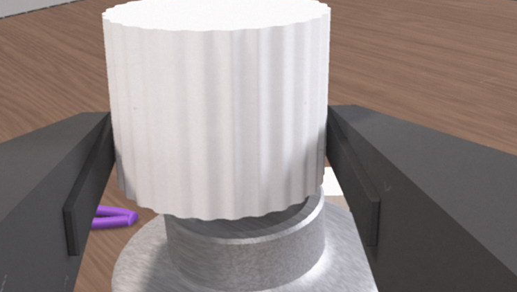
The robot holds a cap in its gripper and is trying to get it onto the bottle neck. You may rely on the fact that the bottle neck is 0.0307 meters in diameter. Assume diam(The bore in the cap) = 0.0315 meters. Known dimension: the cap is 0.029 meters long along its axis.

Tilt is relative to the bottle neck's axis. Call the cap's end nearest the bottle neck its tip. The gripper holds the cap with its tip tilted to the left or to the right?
The tip is tilted to the left.
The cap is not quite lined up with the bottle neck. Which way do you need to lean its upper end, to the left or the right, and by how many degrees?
To the left, 3.5°
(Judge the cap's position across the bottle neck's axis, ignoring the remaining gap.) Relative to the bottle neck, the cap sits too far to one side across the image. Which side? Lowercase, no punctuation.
left
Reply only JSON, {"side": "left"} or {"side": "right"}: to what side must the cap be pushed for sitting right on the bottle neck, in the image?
{"side": "right"}
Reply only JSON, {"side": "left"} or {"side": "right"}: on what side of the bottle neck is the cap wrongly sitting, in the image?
{"side": "left"}
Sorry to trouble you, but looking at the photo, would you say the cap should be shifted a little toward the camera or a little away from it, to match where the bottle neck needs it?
away
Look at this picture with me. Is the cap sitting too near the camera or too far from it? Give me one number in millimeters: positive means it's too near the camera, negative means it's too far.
+4 mm
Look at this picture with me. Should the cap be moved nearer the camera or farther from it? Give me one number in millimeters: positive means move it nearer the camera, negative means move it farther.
-4 mm
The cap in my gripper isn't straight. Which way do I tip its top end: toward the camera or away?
Toward the camera.
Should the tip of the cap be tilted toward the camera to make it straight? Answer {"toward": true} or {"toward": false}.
{"toward": false}
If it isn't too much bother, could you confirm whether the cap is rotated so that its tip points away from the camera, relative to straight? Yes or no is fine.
No
